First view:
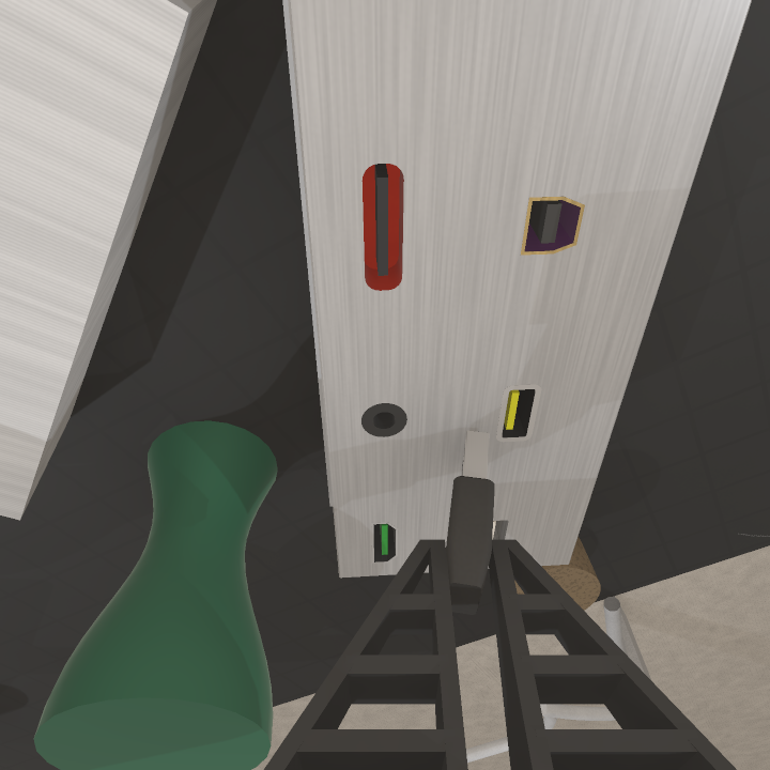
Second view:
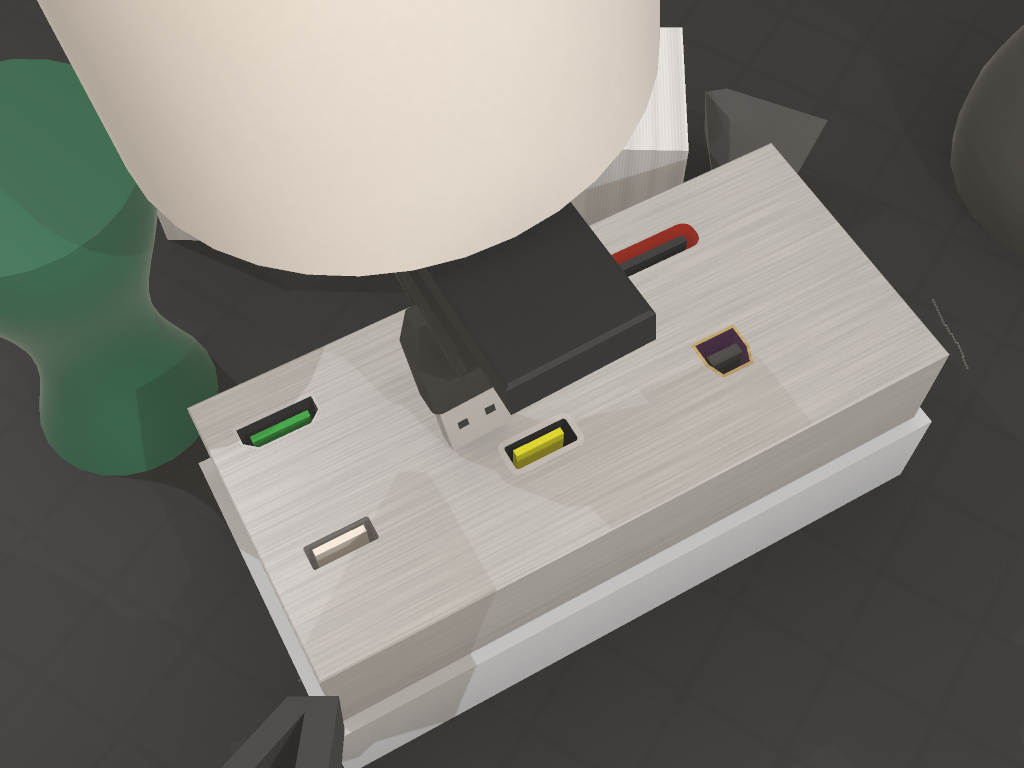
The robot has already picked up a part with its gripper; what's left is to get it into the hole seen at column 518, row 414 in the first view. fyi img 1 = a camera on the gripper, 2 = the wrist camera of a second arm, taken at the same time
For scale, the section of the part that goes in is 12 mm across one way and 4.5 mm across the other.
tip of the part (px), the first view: (475, 450)
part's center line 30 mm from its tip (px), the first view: (464, 587)
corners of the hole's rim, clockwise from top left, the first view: (509, 390), (535, 388), (526, 436), (501, 437)
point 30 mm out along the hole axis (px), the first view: (562, 543)
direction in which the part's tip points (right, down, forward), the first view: [0.17, -0.69, 0.71]
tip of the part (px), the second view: (477, 427)
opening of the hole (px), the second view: (541, 443)
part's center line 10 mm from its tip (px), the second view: (465, 392)
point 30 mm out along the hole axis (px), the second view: (543, 356)
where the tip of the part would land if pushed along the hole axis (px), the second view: (477, 430)
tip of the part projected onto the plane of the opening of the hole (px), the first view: (474, 447)

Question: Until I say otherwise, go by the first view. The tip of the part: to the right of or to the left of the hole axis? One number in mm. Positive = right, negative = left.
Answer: -10.0

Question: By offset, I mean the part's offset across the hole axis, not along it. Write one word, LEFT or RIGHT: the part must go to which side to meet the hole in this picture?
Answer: RIGHT

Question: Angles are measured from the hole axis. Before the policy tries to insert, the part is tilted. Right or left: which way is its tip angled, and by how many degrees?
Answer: Right, 14 degrees

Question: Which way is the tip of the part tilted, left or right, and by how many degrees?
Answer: Right, 14 degrees

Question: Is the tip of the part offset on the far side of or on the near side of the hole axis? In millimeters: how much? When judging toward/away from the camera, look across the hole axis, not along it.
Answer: far side, 5.7 mm

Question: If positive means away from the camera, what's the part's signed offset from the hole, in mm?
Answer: +5.7 mm

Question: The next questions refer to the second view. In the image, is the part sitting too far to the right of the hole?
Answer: No

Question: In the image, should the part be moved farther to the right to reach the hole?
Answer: Yes
